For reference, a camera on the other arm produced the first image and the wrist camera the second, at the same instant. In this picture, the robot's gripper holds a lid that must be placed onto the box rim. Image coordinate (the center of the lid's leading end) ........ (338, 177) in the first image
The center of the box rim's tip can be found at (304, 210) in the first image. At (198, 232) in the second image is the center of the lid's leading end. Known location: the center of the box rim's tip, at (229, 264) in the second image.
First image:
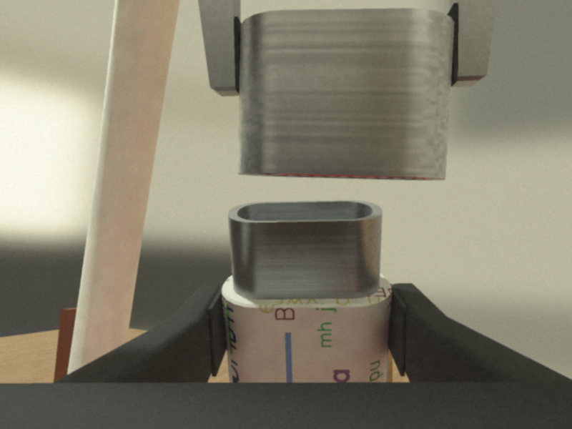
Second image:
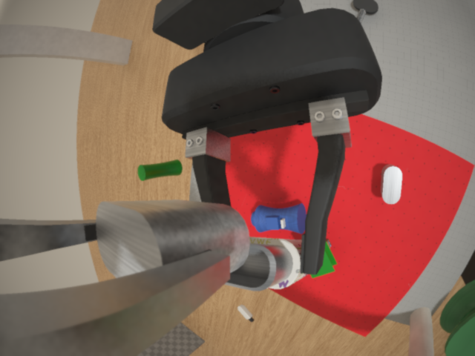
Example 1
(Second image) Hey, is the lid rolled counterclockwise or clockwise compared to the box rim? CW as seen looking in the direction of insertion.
clockwise
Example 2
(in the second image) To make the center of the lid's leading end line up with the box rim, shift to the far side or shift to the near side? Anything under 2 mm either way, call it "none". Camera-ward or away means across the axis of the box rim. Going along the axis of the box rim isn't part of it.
near side
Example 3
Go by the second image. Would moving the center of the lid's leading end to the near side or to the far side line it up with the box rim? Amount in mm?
6.6 mm to the near side
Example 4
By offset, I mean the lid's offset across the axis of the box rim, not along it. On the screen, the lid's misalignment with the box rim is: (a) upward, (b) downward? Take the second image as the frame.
(a) upward
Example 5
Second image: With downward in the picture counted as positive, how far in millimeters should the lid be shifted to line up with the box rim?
+12.0 mm
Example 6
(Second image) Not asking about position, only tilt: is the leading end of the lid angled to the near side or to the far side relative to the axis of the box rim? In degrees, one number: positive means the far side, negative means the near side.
-5
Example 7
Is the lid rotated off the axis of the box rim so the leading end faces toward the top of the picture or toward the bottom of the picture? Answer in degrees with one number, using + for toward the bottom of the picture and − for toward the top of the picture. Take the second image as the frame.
-14
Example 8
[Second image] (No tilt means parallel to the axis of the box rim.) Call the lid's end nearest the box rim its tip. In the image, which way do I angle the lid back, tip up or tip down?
Tip down
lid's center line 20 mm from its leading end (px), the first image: (342, 87)
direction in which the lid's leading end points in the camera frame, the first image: [-0.03, 1.00, 0.07]
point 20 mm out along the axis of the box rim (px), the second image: (194, 266)
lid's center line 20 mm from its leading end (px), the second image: (153, 241)
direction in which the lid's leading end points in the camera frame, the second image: [0.57, 0.04, 0.82]
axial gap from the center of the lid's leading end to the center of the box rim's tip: 11.2 mm
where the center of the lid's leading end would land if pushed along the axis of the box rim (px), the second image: (216, 234)
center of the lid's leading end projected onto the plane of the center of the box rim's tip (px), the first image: (338, 224)
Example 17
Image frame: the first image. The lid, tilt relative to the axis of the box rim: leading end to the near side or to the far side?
near side
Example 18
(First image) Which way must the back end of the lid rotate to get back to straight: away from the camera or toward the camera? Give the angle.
Toward the camera, 14°
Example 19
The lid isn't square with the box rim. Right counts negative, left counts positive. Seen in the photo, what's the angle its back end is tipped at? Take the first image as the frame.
-2°
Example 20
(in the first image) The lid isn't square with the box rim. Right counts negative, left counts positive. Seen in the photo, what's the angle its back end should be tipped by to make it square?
2°
